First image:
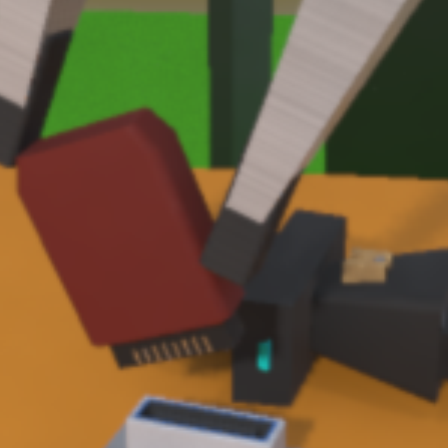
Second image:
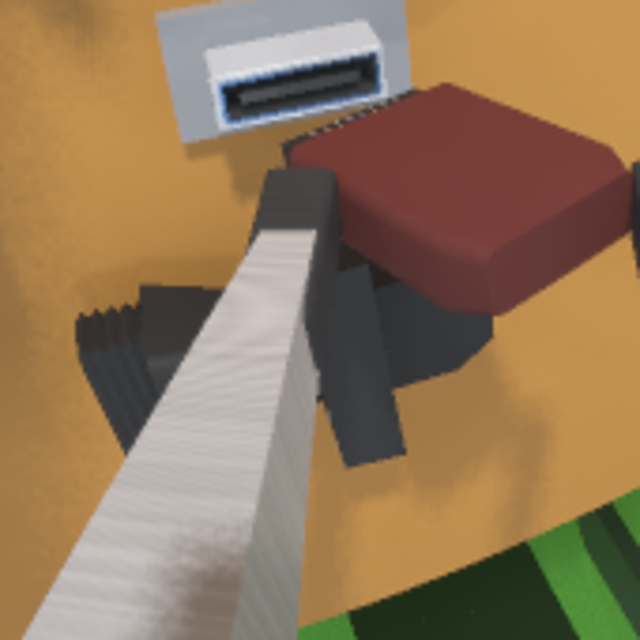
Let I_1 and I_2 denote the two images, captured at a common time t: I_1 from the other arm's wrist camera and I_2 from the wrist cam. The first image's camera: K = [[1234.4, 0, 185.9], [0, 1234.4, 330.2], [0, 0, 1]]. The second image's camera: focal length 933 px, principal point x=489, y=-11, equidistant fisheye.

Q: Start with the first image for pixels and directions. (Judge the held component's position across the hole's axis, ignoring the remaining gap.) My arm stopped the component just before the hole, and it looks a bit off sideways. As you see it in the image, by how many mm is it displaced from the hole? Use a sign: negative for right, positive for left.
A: +4.7 mm
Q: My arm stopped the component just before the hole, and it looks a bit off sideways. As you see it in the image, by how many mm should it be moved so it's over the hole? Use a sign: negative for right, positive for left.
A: -4.7 mm
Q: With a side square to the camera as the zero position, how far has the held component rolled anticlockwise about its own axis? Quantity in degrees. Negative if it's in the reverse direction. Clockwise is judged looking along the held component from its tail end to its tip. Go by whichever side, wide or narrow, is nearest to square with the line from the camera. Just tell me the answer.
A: -32
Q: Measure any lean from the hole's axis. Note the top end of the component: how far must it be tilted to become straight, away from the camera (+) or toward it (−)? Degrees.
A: -2°
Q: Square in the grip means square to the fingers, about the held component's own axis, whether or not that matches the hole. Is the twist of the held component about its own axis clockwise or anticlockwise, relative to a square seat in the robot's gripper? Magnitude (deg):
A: anticlockwise, 5°
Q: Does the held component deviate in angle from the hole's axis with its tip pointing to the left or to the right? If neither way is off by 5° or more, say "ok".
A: right
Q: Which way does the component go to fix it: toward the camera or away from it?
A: Toward the camera, 4.4 mm.
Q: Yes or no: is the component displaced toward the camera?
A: No
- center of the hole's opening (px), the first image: x=205, y=419
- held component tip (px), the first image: x=181, y=350
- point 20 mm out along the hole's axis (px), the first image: x=204, y=332
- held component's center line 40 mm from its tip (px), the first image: x=101, y=175
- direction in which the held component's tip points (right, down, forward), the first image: [0.38, 0.84, 0.39]
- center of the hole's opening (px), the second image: x=301, y=89
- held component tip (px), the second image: x=353, y=132
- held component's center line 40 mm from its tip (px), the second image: x=518, y=218
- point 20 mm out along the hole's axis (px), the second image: x=325, y=146
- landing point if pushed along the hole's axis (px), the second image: x=335, y=94
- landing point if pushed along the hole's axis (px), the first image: x=182, y=408
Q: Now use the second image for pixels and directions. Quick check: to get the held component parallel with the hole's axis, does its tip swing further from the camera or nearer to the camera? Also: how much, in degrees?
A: nearer, 1°
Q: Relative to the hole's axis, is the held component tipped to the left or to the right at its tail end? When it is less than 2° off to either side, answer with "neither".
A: right
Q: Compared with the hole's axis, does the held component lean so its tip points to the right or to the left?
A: left
